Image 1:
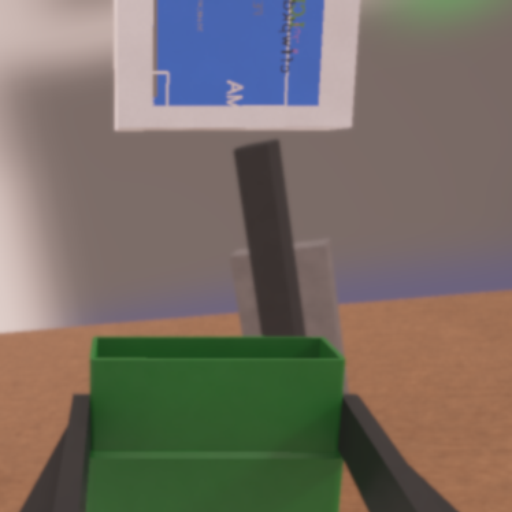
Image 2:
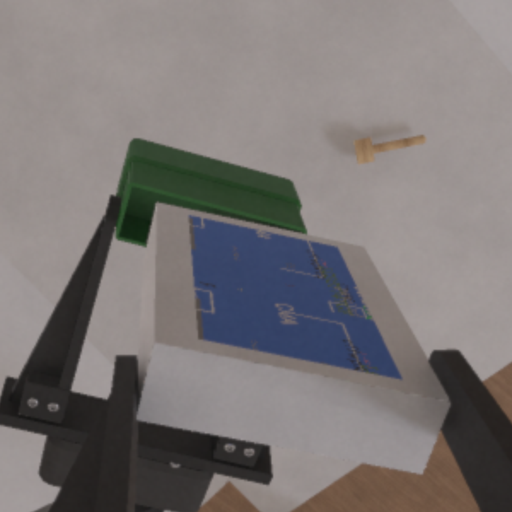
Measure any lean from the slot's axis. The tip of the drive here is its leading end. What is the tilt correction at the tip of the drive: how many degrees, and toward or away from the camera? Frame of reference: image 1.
2° away from the camera
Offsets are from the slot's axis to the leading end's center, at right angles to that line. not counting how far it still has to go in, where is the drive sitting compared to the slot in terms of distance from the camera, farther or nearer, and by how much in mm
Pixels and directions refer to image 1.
farther, 18 mm
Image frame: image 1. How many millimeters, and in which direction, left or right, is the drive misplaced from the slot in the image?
2 mm, right
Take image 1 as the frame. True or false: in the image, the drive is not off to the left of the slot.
True
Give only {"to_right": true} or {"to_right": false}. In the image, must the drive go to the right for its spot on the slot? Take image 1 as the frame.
{"to_right": false}
